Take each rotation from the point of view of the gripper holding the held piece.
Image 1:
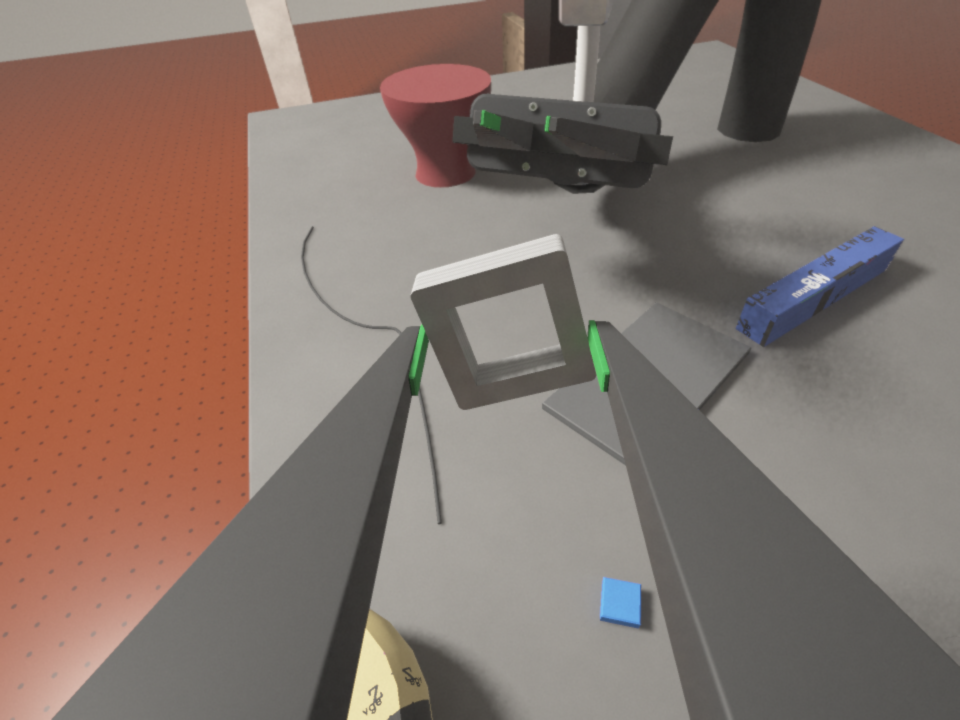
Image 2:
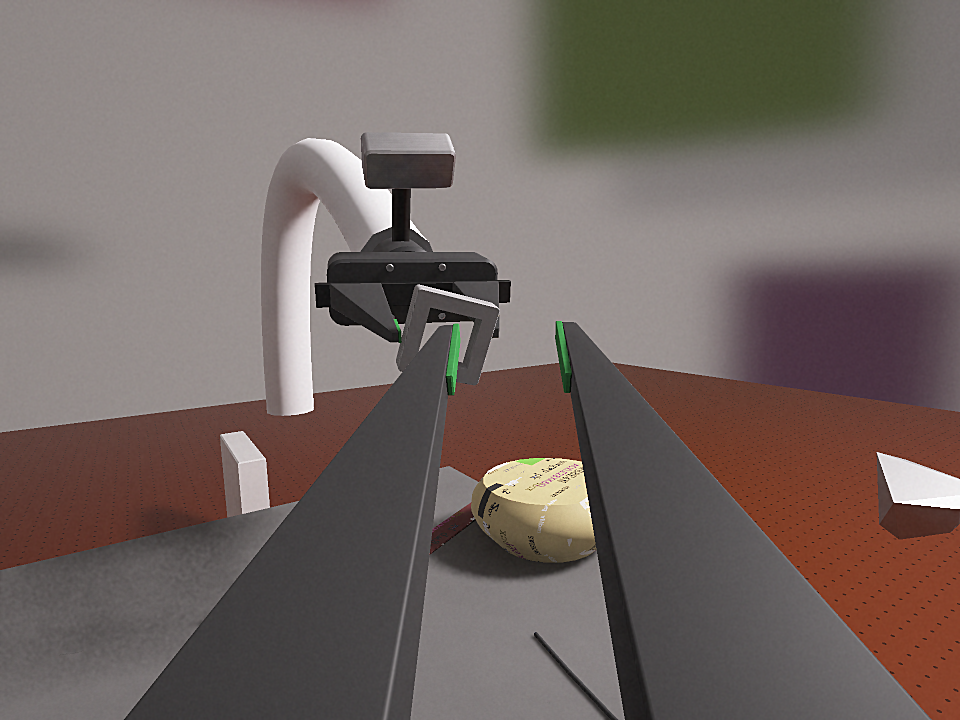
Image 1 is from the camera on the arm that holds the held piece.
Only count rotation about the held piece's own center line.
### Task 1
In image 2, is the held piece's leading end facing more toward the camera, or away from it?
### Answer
Toward
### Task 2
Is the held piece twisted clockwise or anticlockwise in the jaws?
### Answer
Anticlockwise
